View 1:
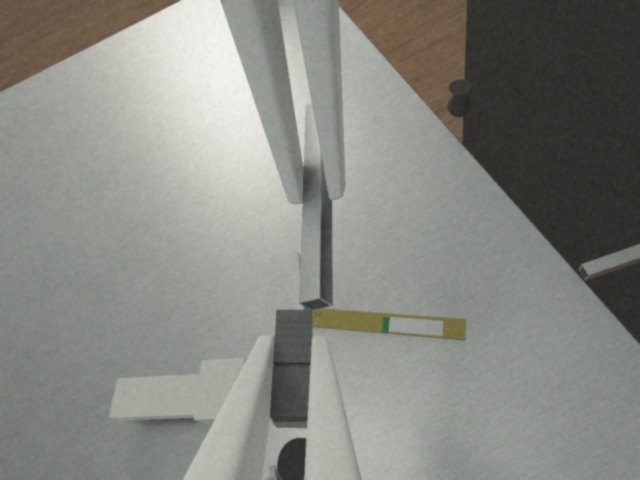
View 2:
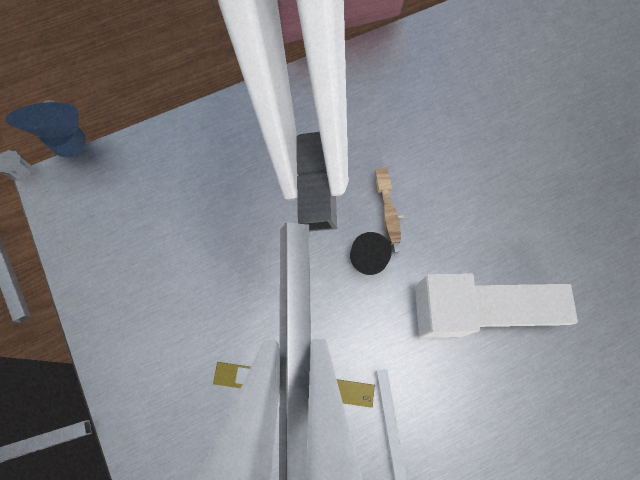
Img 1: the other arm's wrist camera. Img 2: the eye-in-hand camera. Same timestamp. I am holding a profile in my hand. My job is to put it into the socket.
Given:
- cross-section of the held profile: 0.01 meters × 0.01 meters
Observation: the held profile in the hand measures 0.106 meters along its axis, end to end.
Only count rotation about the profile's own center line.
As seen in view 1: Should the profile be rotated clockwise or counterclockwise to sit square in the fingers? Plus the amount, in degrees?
Clockwise, 21°
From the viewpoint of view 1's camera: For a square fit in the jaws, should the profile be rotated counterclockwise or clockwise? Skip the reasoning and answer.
Clockwise
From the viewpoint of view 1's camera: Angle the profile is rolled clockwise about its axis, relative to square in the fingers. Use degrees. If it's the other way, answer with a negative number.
-21
